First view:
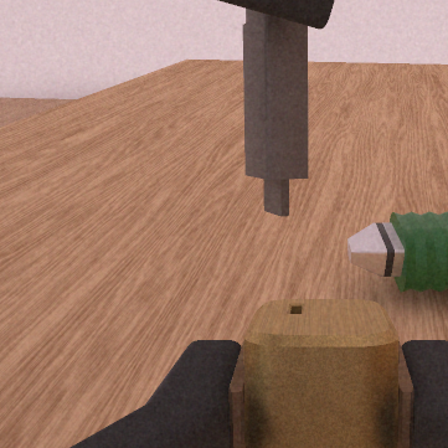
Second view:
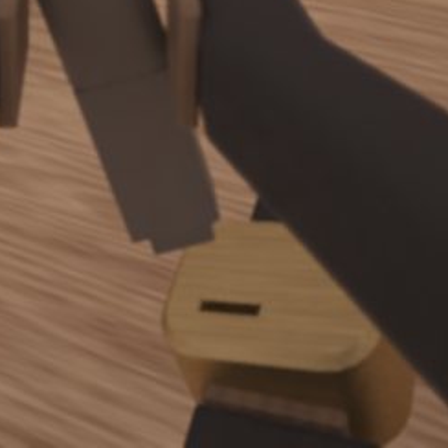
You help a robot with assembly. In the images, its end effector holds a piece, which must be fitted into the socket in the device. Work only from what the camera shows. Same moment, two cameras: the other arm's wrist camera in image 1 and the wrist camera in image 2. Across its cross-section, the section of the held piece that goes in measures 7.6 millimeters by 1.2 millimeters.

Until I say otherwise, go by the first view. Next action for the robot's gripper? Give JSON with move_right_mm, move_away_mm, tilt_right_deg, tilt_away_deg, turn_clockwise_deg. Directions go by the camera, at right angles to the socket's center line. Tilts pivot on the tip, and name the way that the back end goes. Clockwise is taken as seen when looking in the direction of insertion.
{"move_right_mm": 3.0, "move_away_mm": -0.2, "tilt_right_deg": 0, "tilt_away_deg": 4, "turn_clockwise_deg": 24}
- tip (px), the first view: (276, 213)
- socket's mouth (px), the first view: (296, 308)
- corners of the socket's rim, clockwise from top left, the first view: (291, 303), (302, 303), (301, 313), (289, 313)
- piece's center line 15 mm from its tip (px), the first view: (275, 114)
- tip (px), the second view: (185, 244)
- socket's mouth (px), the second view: (228, 305)
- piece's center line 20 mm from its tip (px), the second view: (140, 120)
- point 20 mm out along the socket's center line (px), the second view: (178, 192)
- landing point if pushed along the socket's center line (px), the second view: (222, 326)
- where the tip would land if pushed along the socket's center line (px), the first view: (276, 308)
